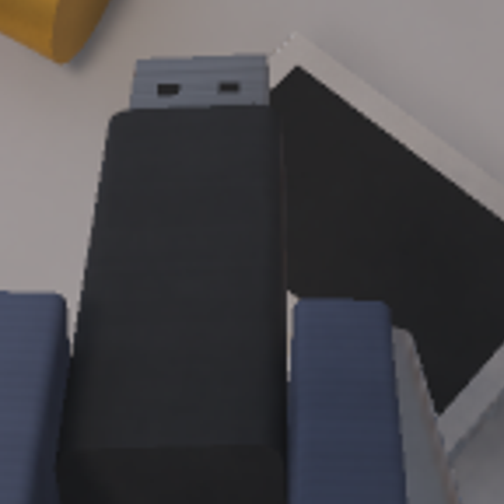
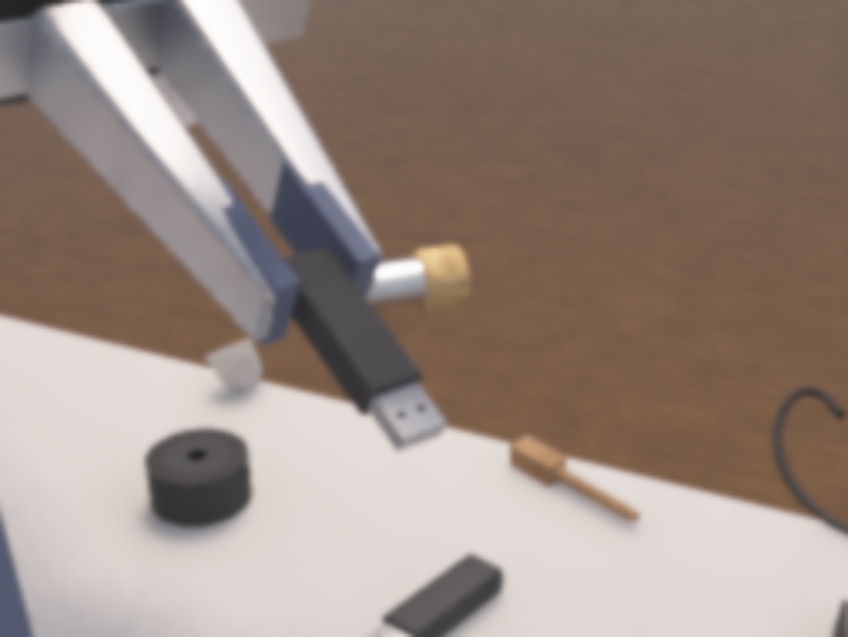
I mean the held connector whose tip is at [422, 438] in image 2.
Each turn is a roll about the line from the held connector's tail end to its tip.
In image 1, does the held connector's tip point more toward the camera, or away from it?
Away

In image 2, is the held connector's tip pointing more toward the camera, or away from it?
Toward

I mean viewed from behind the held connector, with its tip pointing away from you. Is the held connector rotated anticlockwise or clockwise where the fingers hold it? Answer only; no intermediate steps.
Anticlockwise

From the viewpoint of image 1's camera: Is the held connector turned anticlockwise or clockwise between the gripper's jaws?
Anticlockwise

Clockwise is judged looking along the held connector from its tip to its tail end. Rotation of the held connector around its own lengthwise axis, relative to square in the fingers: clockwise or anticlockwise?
Clockwise
